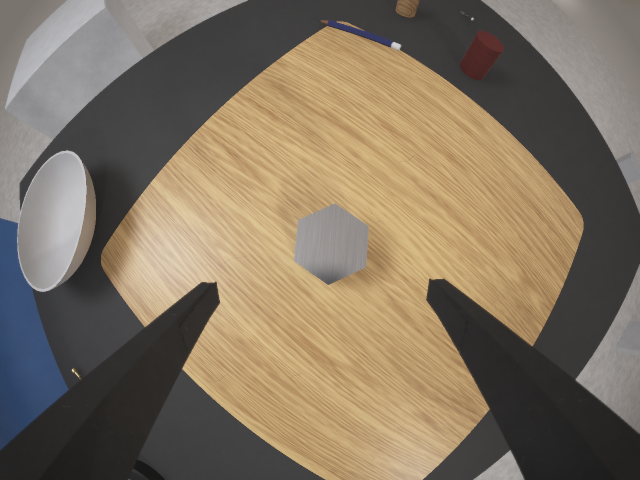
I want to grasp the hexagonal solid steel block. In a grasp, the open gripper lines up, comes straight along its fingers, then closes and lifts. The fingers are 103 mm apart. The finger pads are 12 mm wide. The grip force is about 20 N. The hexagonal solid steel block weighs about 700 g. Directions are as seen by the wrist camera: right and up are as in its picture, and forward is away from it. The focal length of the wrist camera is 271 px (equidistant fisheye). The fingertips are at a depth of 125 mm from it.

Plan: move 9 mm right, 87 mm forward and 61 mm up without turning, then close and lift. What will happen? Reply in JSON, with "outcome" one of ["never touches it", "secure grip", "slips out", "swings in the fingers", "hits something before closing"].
{"outcome": "slips out"}

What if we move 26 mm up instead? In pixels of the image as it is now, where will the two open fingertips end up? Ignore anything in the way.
(217, 239) and (428, 236)

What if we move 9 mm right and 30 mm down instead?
(239, 350) and (439, 344)

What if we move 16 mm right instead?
(249, 293) and (455, 287)

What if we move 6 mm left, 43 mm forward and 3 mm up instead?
(233, 275) and (393, 274)
